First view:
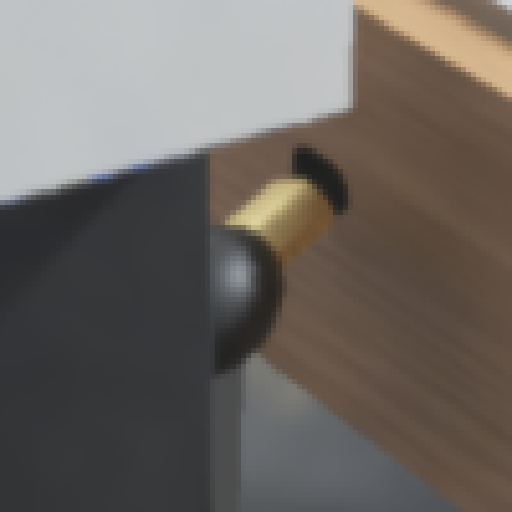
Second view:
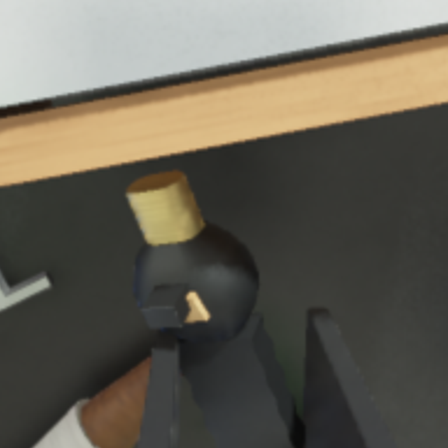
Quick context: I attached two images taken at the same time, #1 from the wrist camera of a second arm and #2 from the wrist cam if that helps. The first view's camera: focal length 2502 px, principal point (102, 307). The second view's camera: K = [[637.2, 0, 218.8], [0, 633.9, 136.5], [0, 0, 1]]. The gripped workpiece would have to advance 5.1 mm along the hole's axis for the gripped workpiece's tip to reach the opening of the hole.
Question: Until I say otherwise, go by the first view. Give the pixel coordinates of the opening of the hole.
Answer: (319, 180)
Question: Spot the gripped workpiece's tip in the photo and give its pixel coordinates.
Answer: (302, 203)
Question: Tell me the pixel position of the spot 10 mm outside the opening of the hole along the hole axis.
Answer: (232, 216)
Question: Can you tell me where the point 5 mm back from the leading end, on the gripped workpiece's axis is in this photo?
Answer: (264, 236)
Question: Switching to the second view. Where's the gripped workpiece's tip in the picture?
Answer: (154, 182)
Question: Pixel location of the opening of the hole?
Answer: (117, 146)
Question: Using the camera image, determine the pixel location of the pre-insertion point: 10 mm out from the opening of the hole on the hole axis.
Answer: (133, 224)
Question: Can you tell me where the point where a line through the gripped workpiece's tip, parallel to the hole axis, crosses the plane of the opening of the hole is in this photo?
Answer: (146, 141)
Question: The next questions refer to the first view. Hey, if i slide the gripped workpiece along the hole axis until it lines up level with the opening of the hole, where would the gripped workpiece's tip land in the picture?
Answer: (346, 185)
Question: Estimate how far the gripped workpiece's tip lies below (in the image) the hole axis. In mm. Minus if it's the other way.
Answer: 1.4
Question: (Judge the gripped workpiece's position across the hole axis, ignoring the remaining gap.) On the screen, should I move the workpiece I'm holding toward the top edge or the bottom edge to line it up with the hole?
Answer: top
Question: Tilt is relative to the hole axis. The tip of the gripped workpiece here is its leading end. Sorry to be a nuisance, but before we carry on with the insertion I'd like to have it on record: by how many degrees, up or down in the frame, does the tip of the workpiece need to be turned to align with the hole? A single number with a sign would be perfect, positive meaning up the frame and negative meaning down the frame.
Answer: -16°
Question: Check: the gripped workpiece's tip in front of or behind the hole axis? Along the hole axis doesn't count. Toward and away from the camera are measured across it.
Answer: in front
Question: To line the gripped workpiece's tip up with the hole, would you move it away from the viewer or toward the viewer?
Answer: away
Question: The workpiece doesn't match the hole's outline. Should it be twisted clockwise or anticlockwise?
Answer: clockwise
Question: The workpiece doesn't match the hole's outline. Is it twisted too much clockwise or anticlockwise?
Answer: anticlockwise
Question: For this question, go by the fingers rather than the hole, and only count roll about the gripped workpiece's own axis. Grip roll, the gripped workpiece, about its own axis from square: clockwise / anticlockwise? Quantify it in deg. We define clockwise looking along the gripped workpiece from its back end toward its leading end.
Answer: anticlockwise, 21°
